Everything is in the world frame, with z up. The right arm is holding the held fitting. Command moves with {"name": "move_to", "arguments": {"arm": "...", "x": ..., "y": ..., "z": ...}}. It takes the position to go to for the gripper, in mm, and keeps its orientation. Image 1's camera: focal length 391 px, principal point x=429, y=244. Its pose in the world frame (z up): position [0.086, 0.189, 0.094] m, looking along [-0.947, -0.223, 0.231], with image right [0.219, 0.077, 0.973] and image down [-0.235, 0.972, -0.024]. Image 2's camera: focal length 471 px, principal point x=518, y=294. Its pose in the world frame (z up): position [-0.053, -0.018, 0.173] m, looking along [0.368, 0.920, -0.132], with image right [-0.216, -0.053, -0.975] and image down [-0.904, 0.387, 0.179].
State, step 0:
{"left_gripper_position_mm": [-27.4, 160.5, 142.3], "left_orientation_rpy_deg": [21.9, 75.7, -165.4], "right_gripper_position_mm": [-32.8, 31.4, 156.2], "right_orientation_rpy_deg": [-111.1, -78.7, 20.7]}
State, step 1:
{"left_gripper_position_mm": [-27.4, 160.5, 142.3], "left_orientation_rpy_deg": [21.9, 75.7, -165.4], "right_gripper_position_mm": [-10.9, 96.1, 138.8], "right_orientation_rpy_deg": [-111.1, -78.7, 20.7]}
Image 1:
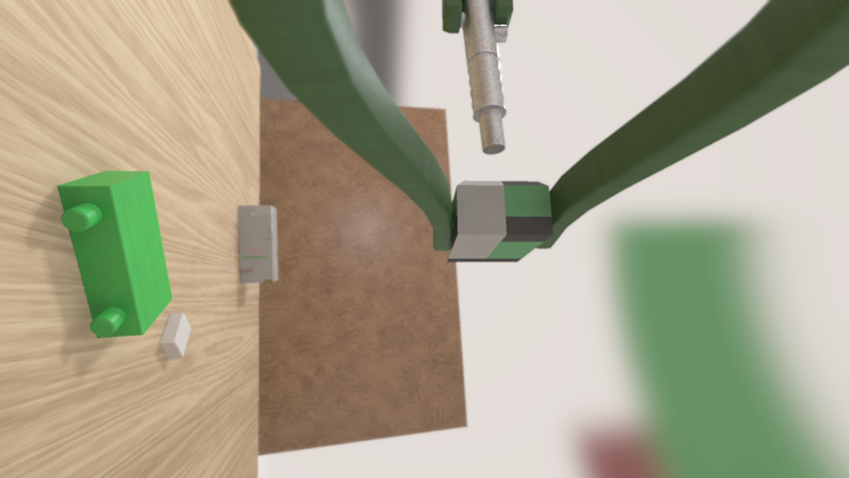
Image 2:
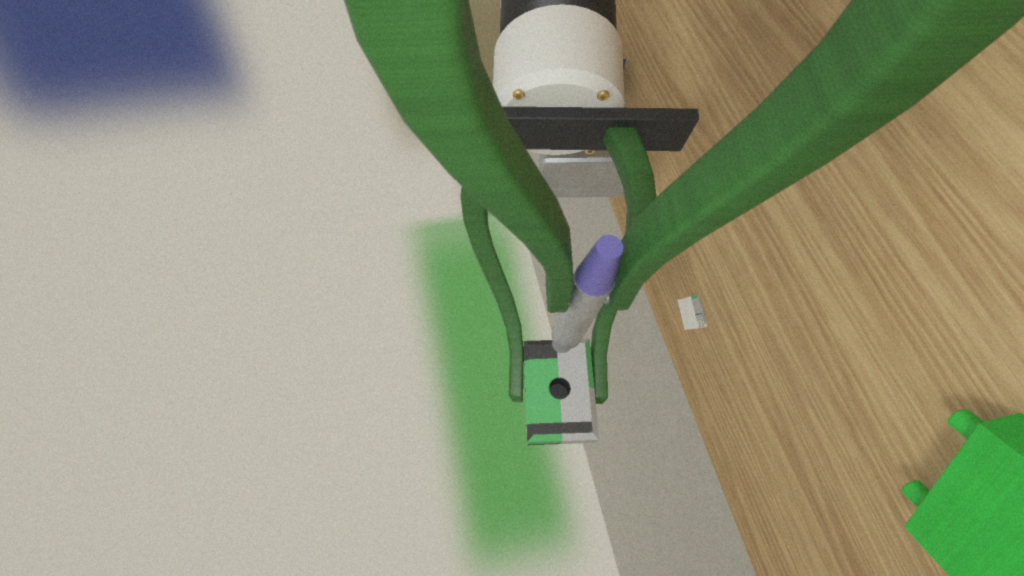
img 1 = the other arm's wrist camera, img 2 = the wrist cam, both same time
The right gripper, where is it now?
[-10.9, 96.1, 138.8]

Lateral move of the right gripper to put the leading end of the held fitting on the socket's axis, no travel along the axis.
{"name": "move_to", "arguments": {"arm": "right", "x": -23.8, "y": 96.3, "z": 142.1}}
